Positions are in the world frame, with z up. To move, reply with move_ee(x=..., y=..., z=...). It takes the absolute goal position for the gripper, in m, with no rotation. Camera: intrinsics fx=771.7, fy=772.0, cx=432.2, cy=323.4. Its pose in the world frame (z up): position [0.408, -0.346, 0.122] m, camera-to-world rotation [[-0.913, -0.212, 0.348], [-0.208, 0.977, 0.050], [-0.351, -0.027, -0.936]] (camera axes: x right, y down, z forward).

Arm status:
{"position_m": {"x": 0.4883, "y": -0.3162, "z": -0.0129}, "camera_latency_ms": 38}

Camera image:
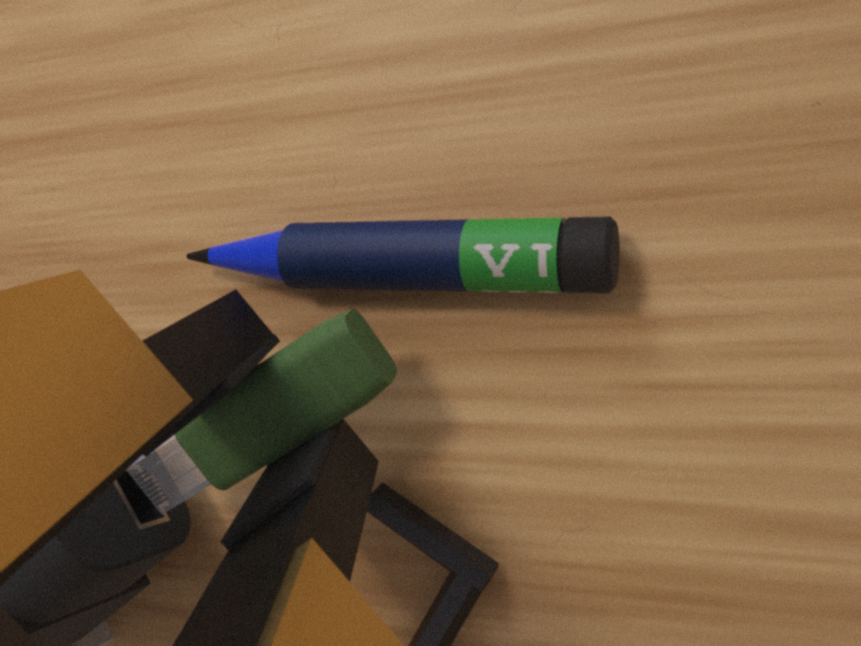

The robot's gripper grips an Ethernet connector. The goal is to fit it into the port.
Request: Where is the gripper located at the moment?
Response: {"x": 0.4883, "y": -0.3162, "z": -0.0129}
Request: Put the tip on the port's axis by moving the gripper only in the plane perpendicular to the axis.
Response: move_ee(x=0.4883, y=-0.3162, z=-0.0131)
